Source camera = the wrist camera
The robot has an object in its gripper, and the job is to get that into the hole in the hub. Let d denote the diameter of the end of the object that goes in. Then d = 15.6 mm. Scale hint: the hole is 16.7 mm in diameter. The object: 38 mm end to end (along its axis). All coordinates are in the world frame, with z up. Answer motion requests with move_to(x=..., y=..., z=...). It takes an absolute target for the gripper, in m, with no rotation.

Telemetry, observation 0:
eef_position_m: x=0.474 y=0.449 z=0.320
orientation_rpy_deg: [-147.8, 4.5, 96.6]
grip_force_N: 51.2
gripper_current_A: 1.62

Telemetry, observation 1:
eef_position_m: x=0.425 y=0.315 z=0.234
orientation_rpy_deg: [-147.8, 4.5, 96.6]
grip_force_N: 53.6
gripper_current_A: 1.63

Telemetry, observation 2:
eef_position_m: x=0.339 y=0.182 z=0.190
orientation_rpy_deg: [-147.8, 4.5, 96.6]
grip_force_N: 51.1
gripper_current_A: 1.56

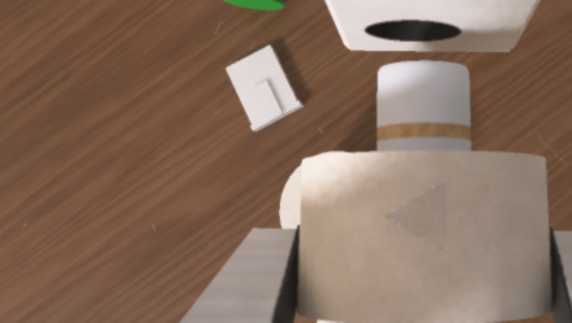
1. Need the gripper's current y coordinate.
0.182
